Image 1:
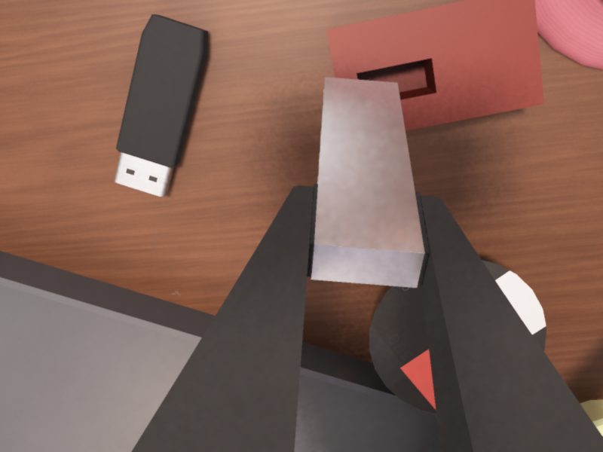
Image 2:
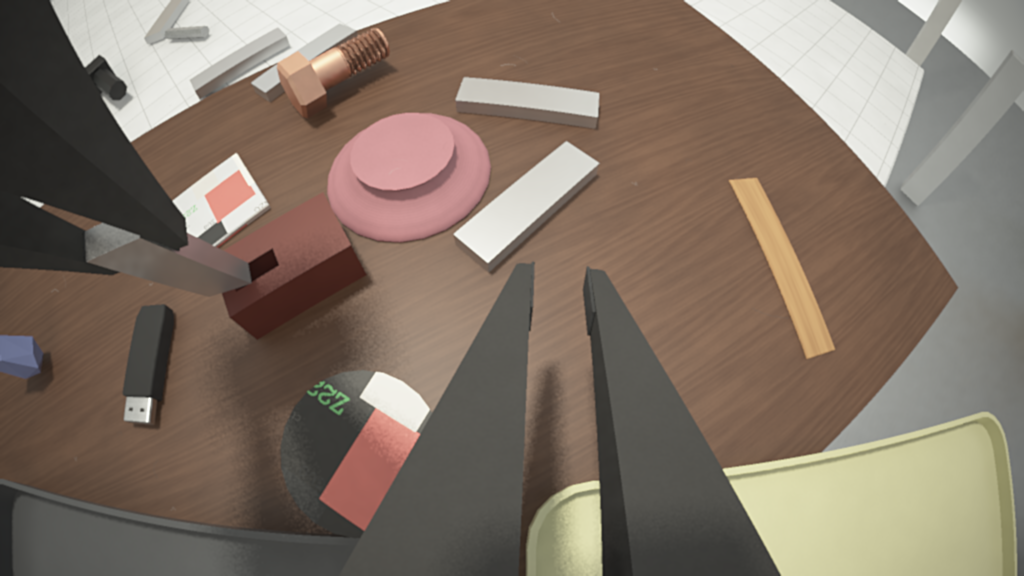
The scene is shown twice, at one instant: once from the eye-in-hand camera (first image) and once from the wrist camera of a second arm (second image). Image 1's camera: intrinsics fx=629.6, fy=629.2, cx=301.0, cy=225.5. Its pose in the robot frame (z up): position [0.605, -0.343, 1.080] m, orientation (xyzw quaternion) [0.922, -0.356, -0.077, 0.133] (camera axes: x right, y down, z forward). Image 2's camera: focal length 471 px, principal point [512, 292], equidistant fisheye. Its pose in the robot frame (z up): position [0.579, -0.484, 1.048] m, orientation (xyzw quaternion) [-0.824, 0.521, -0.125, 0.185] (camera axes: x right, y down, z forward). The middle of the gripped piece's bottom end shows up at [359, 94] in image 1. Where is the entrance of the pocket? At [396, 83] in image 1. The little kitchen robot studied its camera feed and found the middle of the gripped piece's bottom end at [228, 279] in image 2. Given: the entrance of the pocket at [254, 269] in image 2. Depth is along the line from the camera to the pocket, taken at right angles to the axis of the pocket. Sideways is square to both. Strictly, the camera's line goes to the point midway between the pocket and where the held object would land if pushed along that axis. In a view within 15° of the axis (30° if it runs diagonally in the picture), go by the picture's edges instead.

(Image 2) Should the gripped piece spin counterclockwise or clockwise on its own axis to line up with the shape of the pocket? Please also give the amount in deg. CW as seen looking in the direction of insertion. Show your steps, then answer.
Across its tip, its midline runs from [226, 269] to [230, 290]
Matched to the pocket, that would run from [224, 270] to [232, 289]
So it's rolled about 16° clockwise
Answer: counterclockwise, 16°

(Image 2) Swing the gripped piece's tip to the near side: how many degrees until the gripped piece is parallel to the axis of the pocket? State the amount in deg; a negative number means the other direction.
16

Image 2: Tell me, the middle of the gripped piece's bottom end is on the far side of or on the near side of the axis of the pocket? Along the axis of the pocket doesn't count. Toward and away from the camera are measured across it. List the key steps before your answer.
Tip at [228, 279], pocket at [254, 269]
Gap along the axis ≈ 3.7 mm
Pushed straight in, it lands at [232, 284]
Its miss has a component of 5.7 px to the far side
Scale that way ≈ 1.93 px/mm
Offset = 5.7 / 1.93 = 3.0 mm
Answer: far side

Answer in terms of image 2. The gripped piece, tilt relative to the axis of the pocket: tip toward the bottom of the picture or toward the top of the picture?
up

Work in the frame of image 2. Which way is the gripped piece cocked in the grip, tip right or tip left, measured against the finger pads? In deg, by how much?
0°
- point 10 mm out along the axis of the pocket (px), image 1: [400, 86]
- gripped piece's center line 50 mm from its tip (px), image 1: [363, 201]
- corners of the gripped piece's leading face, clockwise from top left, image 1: [324, 76], [397, 82], [393, 110], [322, 105]
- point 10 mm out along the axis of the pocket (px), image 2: [242, 256]
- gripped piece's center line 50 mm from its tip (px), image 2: [153, 251]
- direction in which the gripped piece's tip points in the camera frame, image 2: [-0.13, 0.13, 0.98]
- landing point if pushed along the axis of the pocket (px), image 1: [359, 92]

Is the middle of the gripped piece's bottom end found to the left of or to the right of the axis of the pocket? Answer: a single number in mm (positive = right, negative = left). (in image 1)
-10.0

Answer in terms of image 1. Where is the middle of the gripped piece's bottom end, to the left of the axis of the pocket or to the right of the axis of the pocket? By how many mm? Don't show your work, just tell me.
left, 10.0 mm
